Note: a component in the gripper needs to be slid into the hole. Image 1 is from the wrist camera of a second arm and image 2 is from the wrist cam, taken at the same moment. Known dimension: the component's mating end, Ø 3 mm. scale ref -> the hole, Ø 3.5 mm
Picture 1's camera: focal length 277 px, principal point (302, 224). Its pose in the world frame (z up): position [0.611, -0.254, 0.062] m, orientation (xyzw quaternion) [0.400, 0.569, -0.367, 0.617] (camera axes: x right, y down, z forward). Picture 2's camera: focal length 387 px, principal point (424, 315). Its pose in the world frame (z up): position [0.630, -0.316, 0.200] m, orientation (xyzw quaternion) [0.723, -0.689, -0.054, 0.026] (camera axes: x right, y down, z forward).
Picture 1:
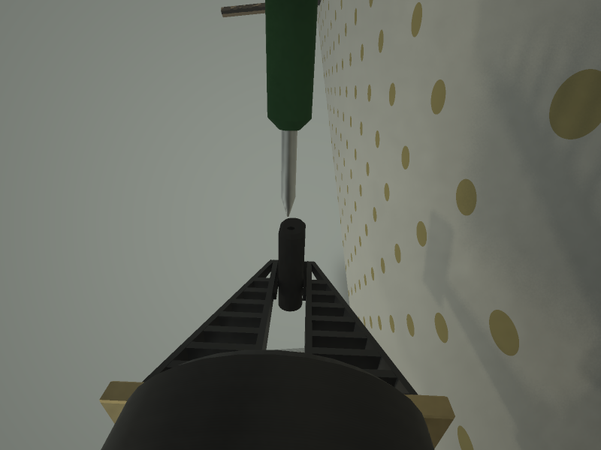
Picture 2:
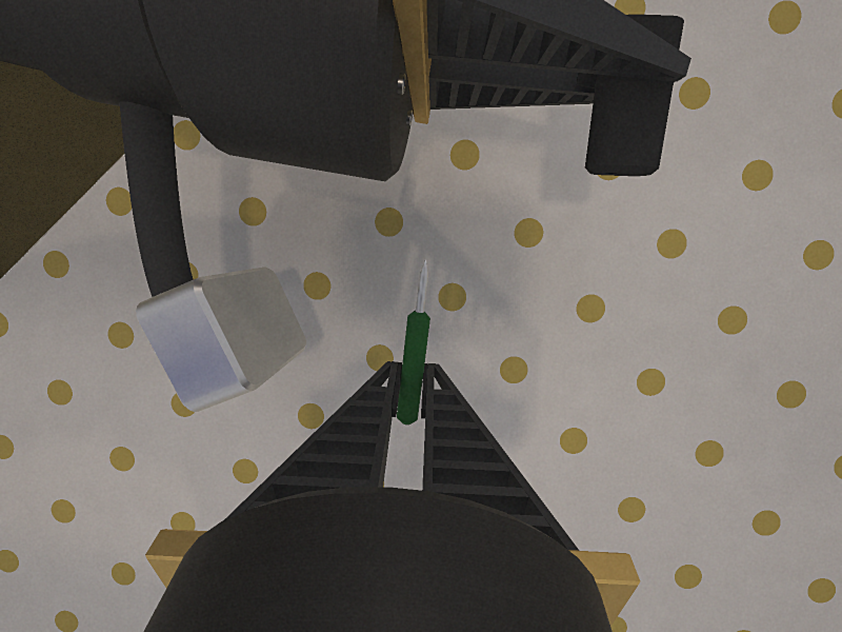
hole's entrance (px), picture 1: (290, 228)
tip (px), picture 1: (287, 216)
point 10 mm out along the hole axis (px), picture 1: (291, 207)
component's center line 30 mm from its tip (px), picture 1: (290, 56)
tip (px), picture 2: (425, 259)
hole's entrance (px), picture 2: (611, 173)
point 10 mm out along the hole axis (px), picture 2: (606, 206)
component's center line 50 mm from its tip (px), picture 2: (409, 393)
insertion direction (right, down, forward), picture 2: [0.04, -0.97, -0.23]
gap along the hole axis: 29.8 mm
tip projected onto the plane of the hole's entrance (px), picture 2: (429, 167)
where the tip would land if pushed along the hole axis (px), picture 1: (286, 320)
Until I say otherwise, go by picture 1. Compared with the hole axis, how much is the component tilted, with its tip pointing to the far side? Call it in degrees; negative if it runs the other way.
4
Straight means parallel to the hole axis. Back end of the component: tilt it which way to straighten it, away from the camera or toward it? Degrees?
Away from the camera, 4°
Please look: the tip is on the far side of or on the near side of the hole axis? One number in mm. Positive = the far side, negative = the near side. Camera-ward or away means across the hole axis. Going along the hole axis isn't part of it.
-57.6
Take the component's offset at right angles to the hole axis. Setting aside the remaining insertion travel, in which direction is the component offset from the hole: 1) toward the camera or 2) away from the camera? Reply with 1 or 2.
1
